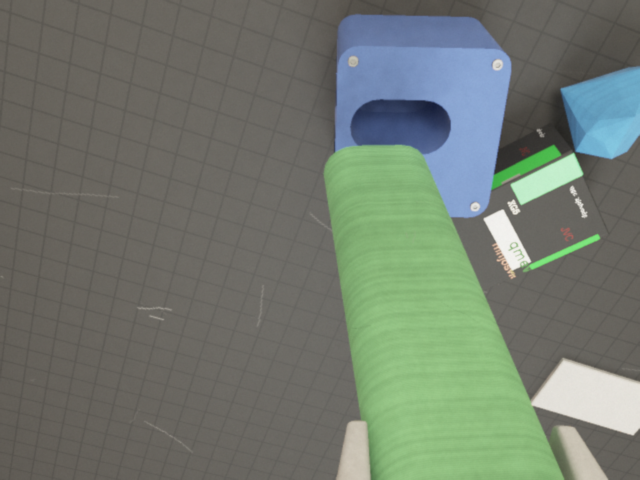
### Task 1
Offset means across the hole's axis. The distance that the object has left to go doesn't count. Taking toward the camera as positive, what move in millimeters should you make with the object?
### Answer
8.0 mm
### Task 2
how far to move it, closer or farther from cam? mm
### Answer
closer, 8.0 mm
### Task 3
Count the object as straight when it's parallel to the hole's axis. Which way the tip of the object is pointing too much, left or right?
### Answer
It points too much to the left.
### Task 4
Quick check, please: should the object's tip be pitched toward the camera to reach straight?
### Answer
No
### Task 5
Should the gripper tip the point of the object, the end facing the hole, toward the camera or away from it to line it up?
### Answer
Away from it
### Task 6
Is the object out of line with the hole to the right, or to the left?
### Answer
left
